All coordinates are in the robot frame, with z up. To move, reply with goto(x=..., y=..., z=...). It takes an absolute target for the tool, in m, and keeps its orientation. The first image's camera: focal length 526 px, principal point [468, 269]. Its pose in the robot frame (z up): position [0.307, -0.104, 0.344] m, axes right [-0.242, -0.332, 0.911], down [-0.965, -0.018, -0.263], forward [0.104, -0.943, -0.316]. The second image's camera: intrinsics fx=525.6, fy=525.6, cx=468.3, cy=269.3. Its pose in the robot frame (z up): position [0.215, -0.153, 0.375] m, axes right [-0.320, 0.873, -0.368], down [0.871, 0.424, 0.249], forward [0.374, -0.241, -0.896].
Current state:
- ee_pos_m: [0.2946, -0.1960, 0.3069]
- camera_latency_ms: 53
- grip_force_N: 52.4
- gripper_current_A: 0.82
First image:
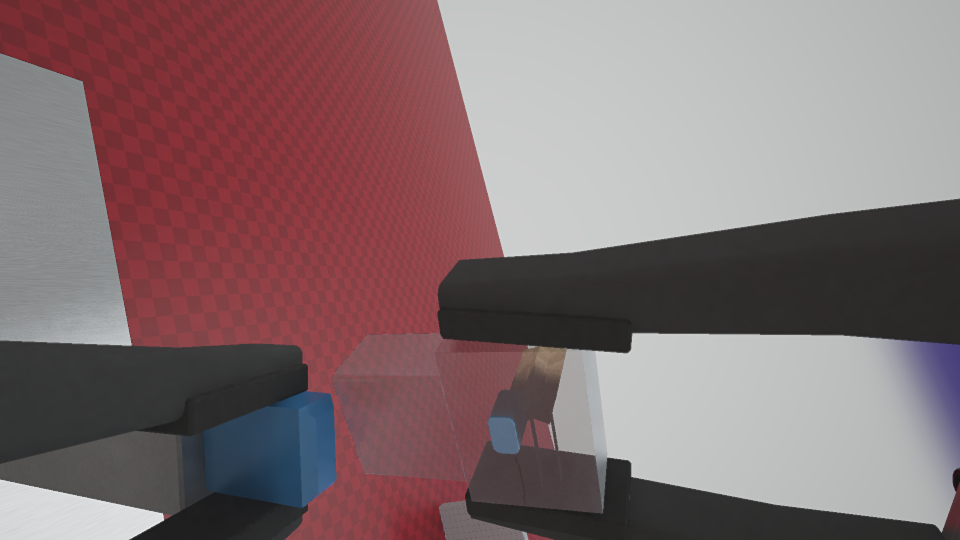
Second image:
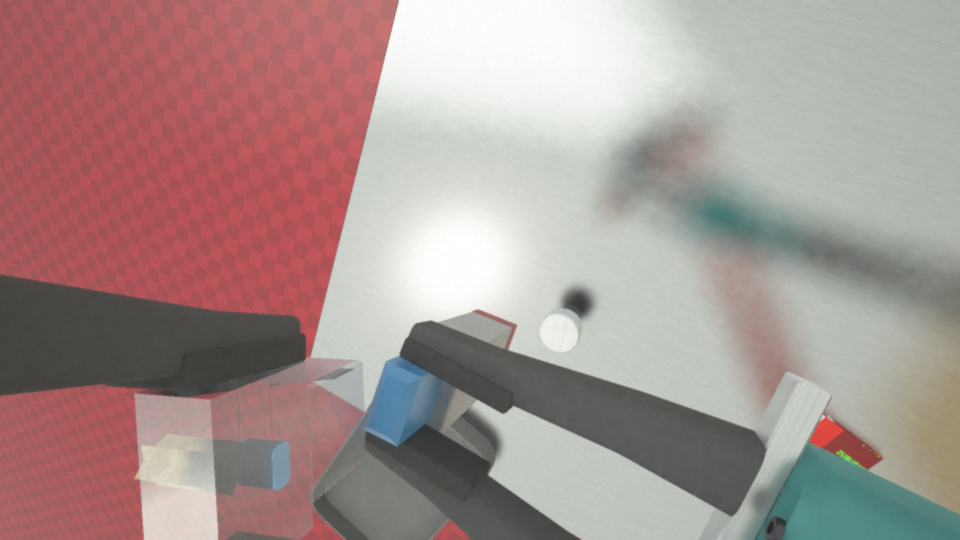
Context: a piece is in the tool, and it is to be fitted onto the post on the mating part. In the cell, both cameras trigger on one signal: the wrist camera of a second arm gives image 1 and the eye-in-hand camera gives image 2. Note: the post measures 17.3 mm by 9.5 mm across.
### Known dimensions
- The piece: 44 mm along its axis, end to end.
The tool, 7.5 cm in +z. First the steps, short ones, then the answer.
Now at [0.2946, -0.1960, 0.3069]
Move by [0.0000, 0.0000, 0.0750]
x: 0.2946 + 0.0000 = 0.2946
y: -0.1960 + 0.0000 = -0.1960
z: 0.3069 + 0.0750 = 0.3819
Answer: goto(x=0.2946, y=-0.1960, z=0.3819)

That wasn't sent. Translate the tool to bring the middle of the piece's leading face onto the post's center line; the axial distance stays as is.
goto(x=0.2887, y=-0.1851, z=0.3053)
